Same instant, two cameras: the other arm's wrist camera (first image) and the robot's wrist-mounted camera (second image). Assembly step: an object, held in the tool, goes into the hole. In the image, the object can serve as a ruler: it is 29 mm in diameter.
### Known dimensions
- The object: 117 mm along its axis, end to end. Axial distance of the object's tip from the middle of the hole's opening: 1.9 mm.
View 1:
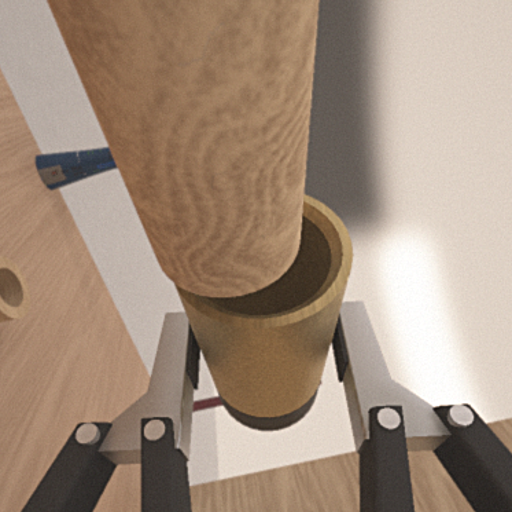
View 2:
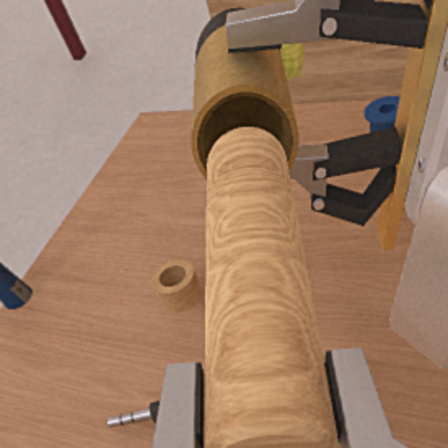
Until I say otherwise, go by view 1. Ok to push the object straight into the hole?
Not yet. Shift the object 6.3 mm to the right. Then push it straight in.
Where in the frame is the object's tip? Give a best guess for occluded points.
(228, 244)
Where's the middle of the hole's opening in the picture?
(259, 249)
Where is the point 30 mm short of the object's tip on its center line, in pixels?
(202, 87)
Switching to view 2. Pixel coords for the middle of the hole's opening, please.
(245, 145)
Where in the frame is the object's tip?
(246, 166)
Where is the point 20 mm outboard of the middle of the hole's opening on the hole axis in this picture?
(247, 177)
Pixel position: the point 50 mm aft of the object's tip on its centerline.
(254, 256)
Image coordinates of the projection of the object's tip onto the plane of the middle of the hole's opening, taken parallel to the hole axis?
(246, 163)
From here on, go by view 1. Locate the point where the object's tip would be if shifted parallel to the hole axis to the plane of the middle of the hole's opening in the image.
(229, 251)
